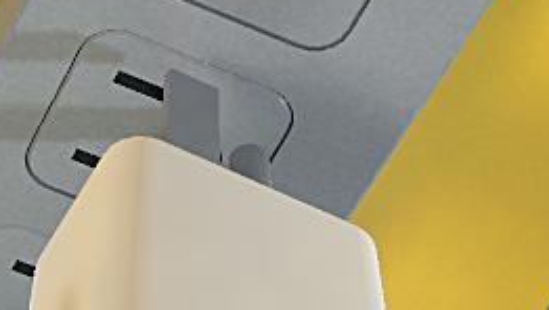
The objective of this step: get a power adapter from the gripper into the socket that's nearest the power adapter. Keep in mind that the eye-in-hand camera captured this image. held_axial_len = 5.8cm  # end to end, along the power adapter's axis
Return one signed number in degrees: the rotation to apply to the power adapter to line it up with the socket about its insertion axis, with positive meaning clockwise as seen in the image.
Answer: -2.6

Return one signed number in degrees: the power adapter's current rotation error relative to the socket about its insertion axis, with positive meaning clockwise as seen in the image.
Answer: 2.6

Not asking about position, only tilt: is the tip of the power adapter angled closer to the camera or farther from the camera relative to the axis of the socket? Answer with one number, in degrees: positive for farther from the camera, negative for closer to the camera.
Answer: -0.7

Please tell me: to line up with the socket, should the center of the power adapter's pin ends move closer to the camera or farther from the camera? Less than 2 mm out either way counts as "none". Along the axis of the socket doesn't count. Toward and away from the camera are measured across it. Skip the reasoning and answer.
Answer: farther

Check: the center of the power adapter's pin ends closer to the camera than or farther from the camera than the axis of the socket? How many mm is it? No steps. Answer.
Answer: closer, 5.2 mm
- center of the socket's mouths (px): (157, 140)
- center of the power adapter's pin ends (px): (205, 137)
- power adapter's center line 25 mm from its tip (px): (204, 293)
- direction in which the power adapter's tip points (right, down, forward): [0.02, -0.42, 0.91]
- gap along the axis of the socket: 6.0 mm
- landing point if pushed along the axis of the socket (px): (205, 107)
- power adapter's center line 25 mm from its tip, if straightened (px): (204, 291)
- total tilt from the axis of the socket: 0.7 degrees
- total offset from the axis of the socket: 7.7 mm
